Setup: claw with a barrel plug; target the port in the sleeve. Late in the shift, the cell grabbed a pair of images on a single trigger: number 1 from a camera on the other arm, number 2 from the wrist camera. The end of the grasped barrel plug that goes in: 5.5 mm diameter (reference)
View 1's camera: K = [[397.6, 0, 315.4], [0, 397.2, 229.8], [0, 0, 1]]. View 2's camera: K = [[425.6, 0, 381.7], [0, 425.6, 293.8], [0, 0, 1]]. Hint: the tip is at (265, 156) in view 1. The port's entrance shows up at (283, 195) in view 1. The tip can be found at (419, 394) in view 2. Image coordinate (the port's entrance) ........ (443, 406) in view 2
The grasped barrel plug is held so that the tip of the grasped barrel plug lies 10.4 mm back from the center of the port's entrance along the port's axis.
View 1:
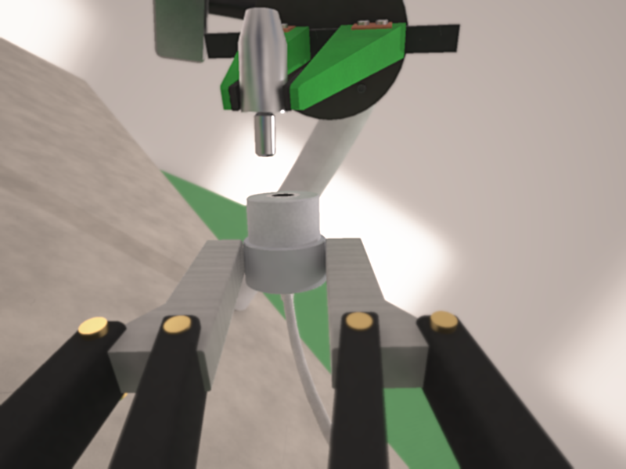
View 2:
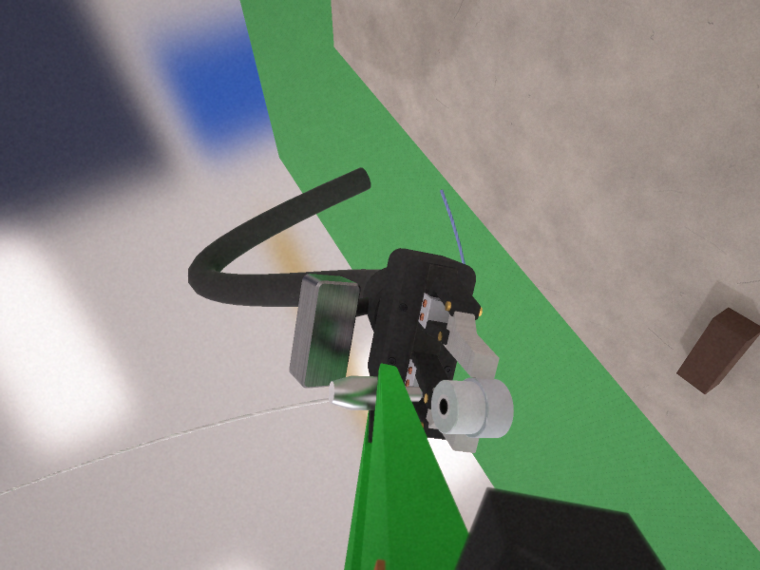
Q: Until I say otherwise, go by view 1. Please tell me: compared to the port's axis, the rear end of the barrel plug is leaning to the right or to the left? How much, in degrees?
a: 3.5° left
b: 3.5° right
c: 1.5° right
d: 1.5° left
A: c
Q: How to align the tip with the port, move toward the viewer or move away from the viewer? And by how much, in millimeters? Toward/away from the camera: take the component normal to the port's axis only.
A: 1.2 mm away
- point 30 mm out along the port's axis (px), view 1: (278, 77)
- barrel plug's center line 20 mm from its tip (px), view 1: (263, 75)
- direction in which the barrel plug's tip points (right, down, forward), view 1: [-0.01, 0.97, 0.24]
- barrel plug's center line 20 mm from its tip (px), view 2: (369, 393)
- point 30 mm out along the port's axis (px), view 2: (370, 404)
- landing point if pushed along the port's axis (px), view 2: (443, 394)
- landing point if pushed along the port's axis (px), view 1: (267, 196)
